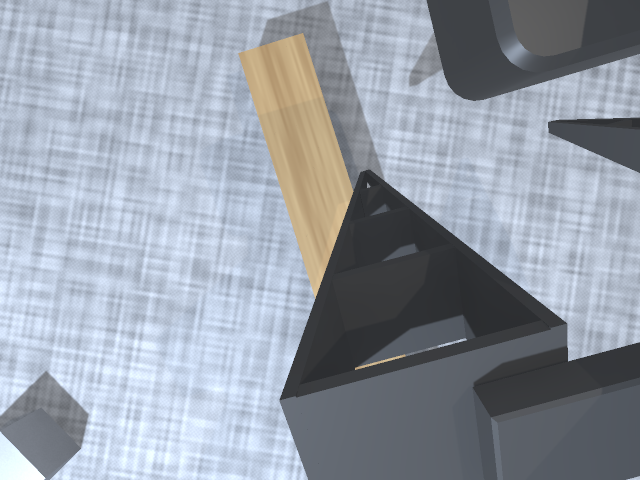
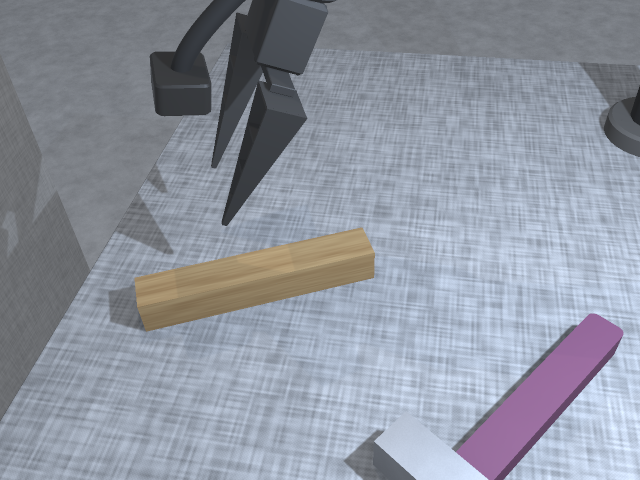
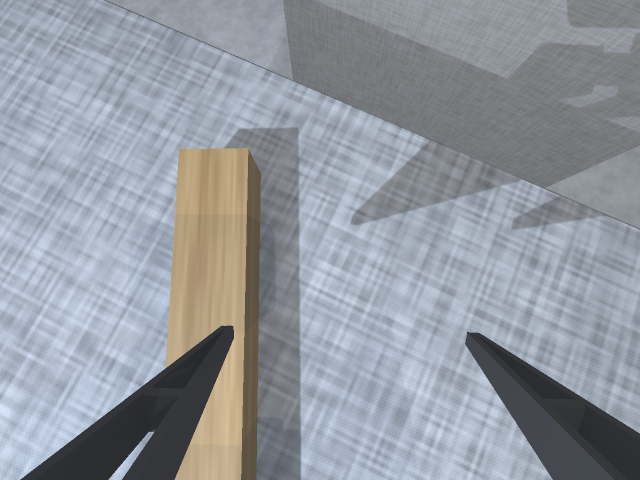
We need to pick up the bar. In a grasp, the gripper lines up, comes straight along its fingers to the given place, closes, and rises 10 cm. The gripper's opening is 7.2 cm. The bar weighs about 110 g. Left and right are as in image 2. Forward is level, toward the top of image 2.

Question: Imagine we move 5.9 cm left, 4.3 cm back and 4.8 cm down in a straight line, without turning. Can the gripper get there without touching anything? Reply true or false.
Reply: false
